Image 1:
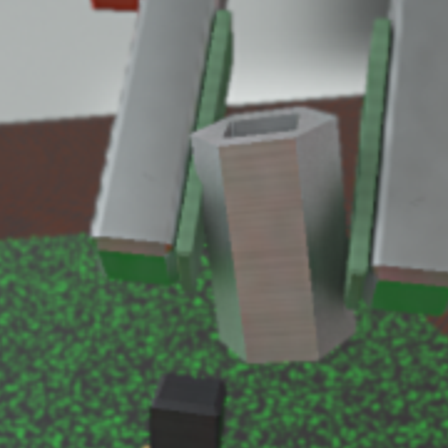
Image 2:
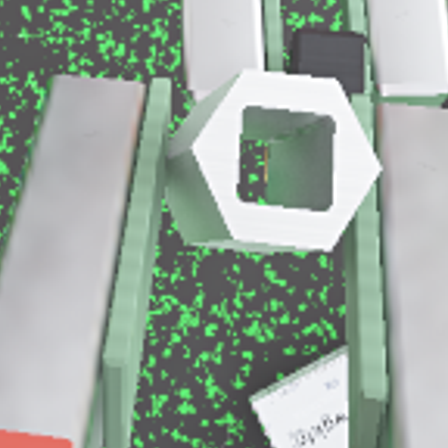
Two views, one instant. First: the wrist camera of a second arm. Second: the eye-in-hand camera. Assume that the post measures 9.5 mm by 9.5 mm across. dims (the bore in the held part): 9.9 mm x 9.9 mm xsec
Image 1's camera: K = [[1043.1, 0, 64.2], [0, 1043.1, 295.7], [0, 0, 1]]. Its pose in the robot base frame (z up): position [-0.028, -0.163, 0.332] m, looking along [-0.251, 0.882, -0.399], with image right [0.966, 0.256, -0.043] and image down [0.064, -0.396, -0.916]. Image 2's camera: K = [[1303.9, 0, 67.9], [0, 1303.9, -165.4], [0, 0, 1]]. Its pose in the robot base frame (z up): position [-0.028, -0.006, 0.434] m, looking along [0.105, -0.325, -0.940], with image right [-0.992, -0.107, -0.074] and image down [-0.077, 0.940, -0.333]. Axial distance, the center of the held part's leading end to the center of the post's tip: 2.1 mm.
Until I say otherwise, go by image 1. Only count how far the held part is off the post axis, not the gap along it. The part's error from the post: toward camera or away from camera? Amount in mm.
Away from camera, 14.9 mm.
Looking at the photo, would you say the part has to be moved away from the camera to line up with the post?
No
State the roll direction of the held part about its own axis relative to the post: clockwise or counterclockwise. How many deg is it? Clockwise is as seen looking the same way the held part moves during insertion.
0°
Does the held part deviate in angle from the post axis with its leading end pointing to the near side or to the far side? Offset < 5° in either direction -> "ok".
ok
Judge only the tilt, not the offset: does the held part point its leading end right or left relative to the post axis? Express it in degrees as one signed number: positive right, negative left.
12
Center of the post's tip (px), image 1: (189, 389)
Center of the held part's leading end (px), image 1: (287, 337)
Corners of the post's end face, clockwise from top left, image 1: (166, 372), (222, 379), (214, 406), (156, 398)
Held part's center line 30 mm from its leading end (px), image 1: (263, 140)
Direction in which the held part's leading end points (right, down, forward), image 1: [0.18, 0.92, 0.35]
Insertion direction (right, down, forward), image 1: [-0.01, 0.91, 0.41]
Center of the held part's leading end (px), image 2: (228, 177)
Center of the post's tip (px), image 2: (328, 64)
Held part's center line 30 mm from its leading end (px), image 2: (282, 159)
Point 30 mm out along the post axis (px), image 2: (344, 18)
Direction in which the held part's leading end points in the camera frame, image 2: [-0.07, 0.31, 0.95]
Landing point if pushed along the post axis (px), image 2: (228, 179)
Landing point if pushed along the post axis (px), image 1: (285, 350)
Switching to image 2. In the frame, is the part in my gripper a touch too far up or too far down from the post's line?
down
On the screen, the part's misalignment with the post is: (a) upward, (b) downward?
(b) downward
